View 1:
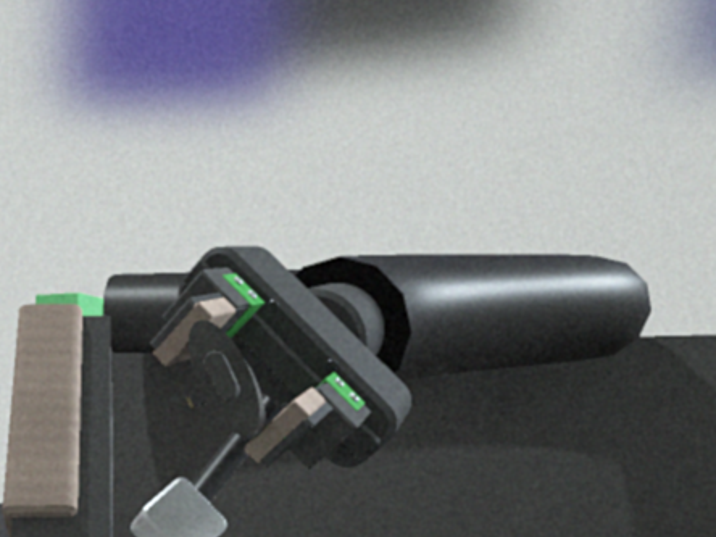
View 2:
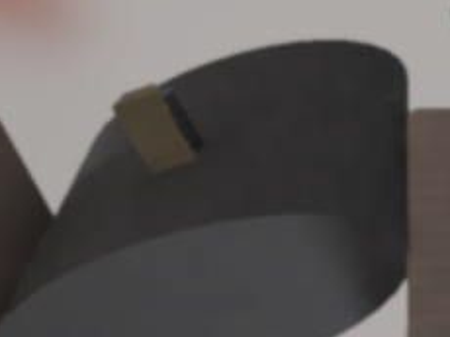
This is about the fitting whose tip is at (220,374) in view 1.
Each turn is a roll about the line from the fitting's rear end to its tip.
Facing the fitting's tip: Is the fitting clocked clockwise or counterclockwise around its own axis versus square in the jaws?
clockwise

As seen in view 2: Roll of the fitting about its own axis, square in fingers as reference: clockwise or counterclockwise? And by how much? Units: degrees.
19° counterclockwise

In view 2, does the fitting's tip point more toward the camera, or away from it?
away

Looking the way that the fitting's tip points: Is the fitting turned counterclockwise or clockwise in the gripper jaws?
counterclockwise

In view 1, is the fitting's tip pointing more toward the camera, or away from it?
toward

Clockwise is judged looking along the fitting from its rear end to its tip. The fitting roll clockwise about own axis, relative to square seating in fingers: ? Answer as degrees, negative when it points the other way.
-19
